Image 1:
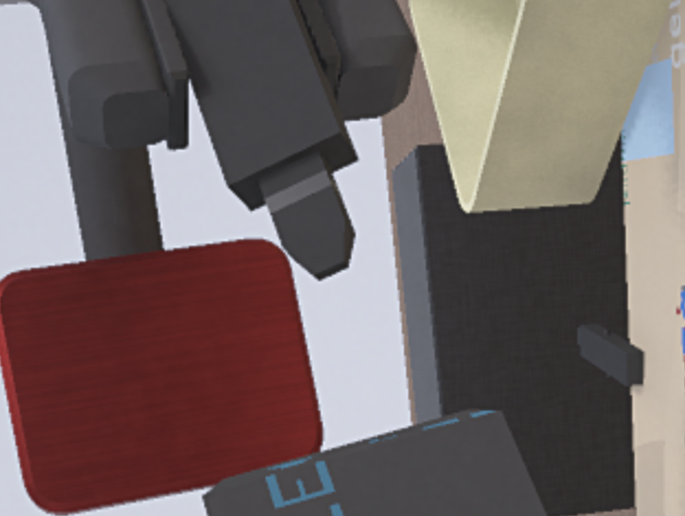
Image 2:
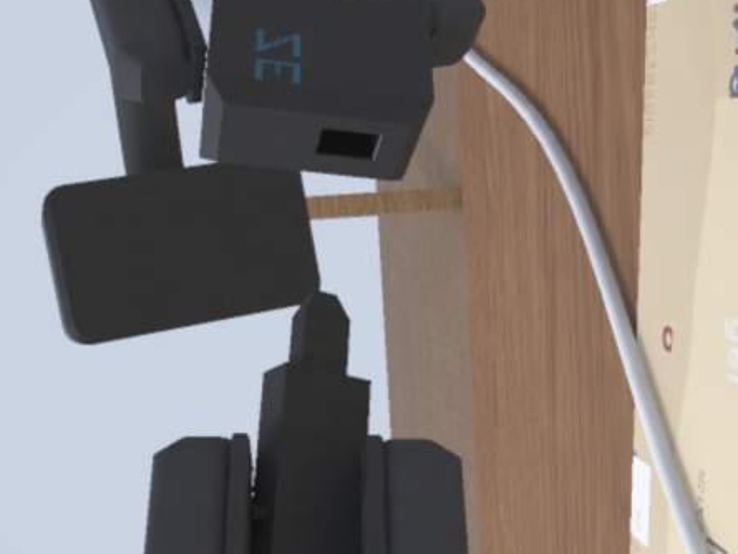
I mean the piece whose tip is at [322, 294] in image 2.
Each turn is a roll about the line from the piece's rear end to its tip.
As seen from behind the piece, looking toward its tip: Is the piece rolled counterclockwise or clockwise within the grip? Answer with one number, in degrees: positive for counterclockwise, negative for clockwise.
-29

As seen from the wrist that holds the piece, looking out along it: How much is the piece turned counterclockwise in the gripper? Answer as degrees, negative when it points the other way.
-29
